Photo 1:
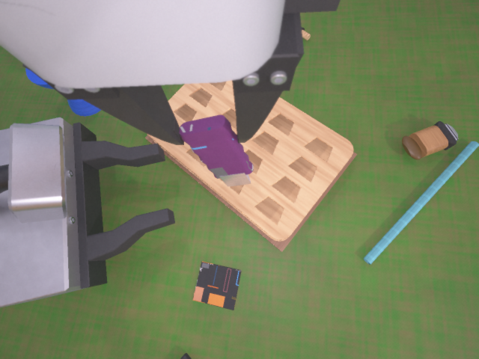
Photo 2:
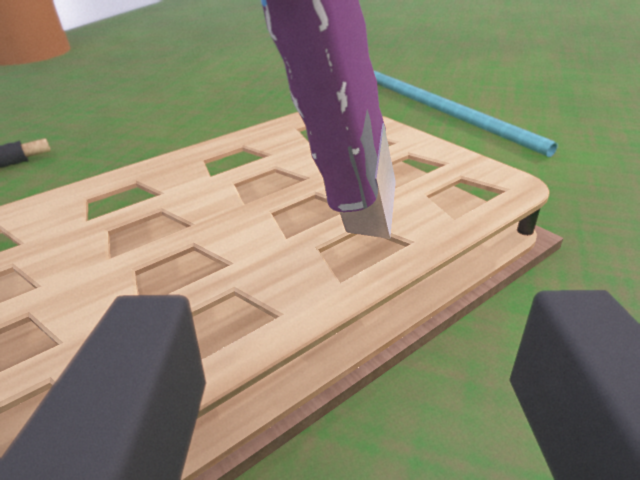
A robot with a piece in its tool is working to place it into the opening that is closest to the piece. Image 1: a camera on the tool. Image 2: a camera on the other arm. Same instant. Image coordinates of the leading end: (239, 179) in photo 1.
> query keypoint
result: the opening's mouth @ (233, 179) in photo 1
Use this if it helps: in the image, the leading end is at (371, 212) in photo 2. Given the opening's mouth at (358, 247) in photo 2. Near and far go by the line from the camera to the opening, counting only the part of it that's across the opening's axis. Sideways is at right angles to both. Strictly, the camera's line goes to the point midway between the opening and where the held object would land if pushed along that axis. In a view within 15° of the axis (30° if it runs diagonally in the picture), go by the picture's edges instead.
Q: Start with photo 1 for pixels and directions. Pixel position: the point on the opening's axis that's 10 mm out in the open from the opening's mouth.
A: (231, 175)
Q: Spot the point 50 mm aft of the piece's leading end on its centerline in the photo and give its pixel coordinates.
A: (215, 145)
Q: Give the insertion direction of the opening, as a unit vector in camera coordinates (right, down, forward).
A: [0.12, 0.31, 0.94]
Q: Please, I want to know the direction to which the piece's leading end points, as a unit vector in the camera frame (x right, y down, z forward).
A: [0.31, 0.46, 0.83]
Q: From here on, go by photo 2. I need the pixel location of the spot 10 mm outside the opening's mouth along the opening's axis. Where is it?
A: (358, 214)
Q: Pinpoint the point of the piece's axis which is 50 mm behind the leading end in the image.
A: (318, 7)
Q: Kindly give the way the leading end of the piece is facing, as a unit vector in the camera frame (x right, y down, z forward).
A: [0.26, 0.67, 0.69]
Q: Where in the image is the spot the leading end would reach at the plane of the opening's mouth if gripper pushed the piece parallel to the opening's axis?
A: (371, 234)
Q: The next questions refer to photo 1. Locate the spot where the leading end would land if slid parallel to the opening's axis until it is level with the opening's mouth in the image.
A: (240, 181)
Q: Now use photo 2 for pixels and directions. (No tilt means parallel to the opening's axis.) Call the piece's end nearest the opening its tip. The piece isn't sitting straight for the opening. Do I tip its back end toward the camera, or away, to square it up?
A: Away
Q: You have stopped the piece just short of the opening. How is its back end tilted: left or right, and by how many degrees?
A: Left, 12°
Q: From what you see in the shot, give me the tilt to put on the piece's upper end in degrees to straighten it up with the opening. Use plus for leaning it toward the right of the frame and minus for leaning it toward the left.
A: 12°
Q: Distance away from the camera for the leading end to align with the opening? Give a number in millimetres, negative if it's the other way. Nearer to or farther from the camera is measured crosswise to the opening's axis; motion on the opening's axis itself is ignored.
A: -5.6
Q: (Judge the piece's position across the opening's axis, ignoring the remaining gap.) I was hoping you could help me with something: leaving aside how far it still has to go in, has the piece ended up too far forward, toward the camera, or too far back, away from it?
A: back
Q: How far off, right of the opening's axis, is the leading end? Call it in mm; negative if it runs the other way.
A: 3.0
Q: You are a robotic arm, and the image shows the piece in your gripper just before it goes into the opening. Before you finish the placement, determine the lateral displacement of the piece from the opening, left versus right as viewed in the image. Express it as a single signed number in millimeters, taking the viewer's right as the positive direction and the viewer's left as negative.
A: +3.0 mm
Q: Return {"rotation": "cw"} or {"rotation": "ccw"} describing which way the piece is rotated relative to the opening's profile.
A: {"rotation": "ccw"}
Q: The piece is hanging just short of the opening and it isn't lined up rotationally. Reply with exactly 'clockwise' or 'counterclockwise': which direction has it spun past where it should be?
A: counterclockwise
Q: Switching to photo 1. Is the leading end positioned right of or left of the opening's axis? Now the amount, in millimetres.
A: Right, 4.7 mm
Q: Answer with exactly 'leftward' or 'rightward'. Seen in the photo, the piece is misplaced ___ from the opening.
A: rightward
